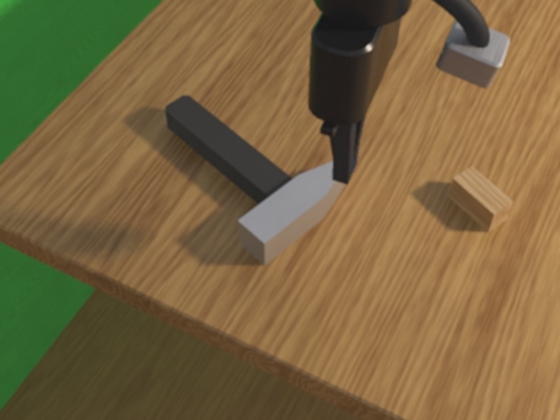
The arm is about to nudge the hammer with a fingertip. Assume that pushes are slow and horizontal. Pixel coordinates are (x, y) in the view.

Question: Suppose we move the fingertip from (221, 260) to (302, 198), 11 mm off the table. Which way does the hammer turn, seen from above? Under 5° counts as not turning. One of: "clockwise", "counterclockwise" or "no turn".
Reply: no turn
